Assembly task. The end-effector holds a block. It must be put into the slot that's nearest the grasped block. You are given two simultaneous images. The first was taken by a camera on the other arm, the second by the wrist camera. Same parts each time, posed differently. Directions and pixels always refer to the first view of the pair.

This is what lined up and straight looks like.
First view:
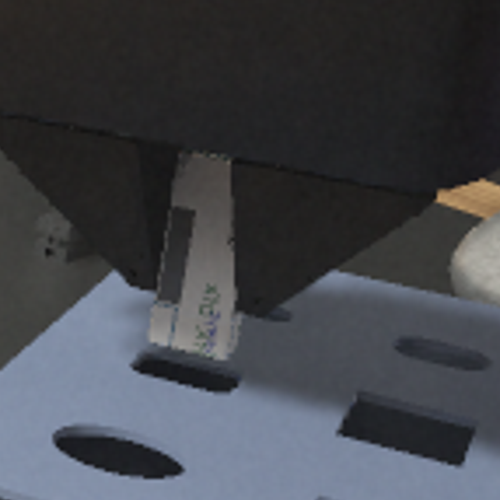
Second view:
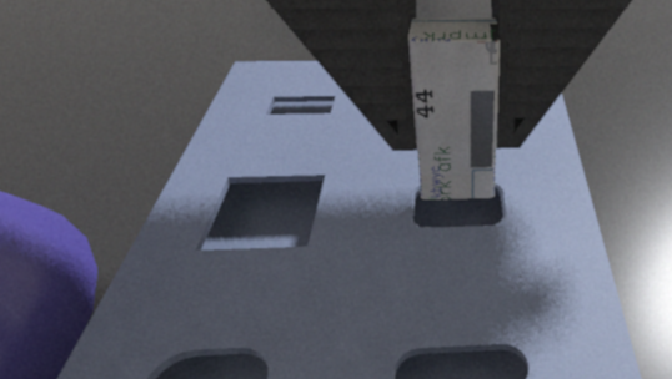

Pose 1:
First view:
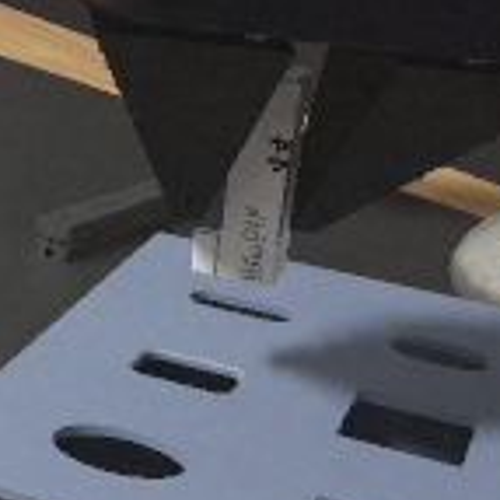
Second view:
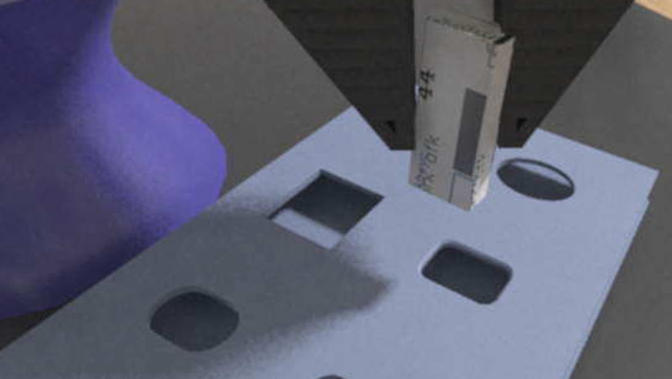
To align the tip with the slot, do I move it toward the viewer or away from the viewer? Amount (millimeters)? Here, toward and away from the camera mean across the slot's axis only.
Away, 1.8 mm

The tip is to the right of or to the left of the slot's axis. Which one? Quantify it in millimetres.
Right, 5.8 mm

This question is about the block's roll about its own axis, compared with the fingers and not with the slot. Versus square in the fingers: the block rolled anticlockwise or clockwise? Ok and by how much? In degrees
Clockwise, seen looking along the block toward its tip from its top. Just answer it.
Clockwise, 31 degrees

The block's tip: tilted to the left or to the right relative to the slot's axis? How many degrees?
Right, 4 degrees

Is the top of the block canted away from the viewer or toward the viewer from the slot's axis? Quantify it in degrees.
Toward, 5 degrees
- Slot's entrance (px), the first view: (187, 370)

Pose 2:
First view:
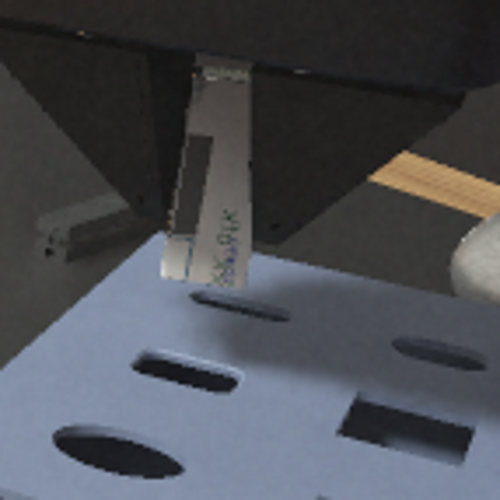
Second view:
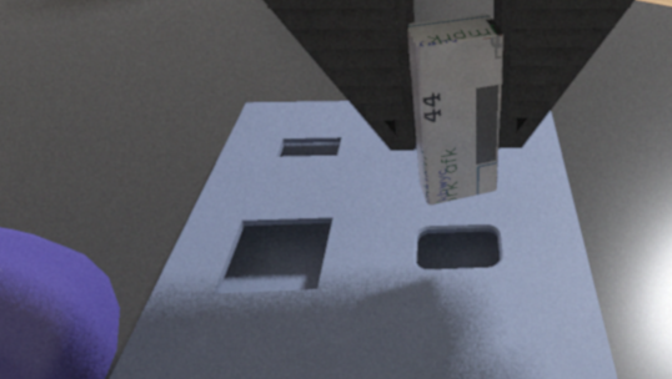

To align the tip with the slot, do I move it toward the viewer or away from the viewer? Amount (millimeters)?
Toward, 0.1 mm

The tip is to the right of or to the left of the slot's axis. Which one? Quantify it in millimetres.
Left, 0.3 mm

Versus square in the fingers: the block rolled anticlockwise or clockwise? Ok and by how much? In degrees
Anticlockwise, 15 degrees

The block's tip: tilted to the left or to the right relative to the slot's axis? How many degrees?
0 degrees

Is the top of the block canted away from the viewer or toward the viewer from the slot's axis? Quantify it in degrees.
Away, 1 degree
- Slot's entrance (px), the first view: (187, 370)
